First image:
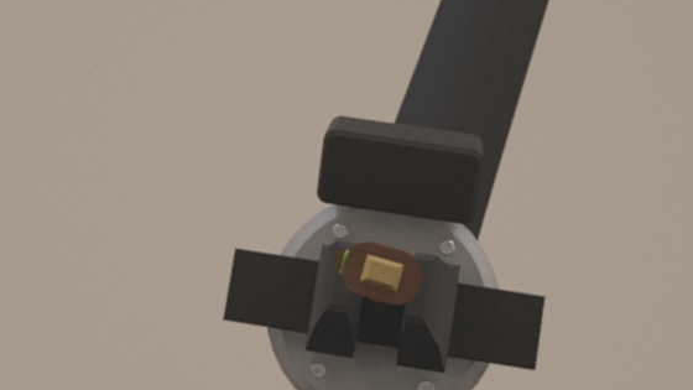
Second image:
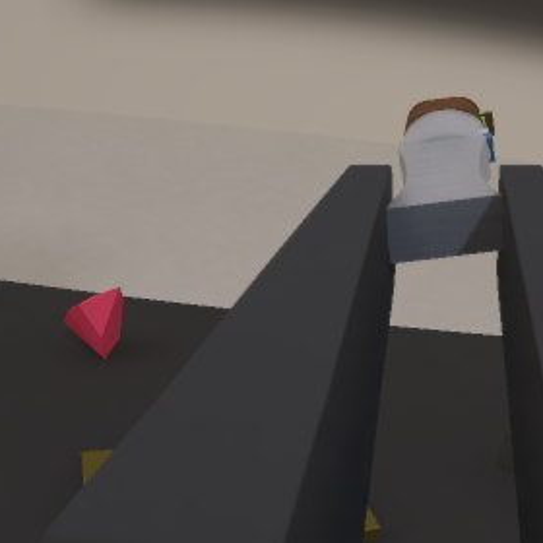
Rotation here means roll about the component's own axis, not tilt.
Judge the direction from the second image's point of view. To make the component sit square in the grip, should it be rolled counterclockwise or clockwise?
Clockwise
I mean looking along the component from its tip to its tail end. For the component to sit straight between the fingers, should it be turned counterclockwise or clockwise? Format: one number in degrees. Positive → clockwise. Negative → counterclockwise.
-7
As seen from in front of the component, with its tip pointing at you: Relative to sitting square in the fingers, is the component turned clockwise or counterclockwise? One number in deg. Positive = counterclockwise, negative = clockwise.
-7
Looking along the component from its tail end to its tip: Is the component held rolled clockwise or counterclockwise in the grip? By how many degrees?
Counterclockwise, 7 degrees
